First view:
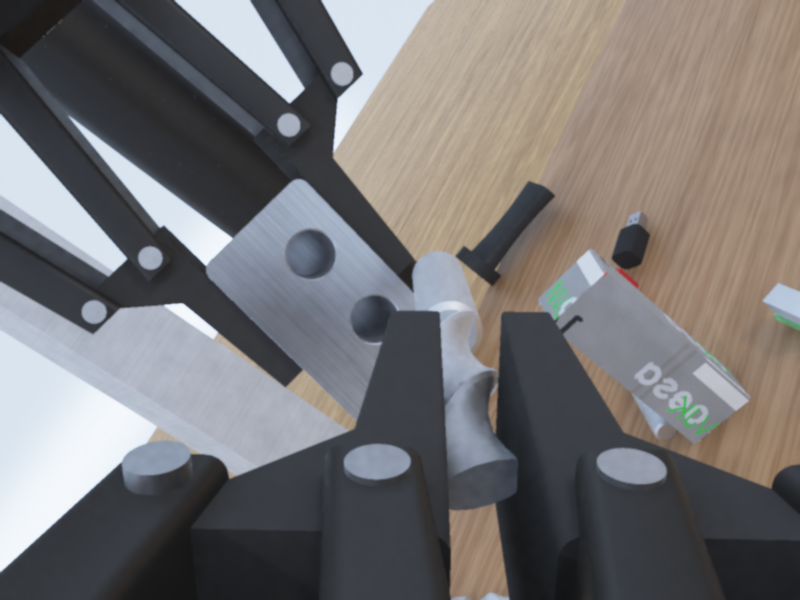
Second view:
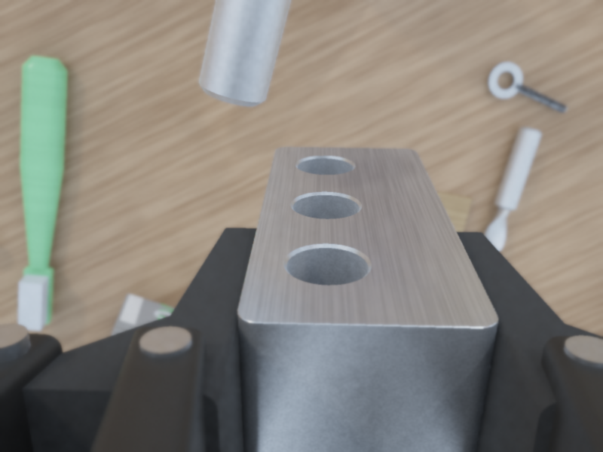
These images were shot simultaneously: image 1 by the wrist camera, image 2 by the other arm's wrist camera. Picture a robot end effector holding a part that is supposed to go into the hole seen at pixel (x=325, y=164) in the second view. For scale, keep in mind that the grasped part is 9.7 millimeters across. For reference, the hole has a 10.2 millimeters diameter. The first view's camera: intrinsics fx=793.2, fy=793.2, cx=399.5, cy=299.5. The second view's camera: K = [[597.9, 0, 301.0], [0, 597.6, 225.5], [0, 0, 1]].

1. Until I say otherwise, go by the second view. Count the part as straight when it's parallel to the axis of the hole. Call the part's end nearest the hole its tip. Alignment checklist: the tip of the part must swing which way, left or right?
right
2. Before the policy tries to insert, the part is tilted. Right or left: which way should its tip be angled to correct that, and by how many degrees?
Right, 15 degrees
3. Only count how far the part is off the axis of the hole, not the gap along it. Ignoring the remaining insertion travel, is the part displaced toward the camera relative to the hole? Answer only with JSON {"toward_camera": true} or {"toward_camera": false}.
{"toward_camera": true}
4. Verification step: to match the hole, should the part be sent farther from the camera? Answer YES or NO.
YES
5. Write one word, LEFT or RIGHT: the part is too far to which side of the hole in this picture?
LEFT
